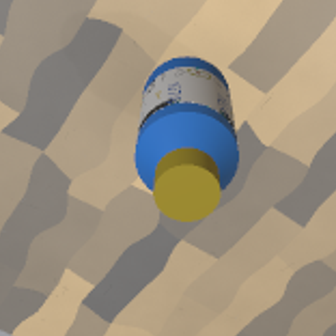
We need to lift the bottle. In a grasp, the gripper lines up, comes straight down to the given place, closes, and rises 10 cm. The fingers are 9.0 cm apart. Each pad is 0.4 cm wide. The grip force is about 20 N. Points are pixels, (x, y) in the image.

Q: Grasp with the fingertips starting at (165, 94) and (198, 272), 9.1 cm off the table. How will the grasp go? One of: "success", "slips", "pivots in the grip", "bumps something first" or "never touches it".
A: success
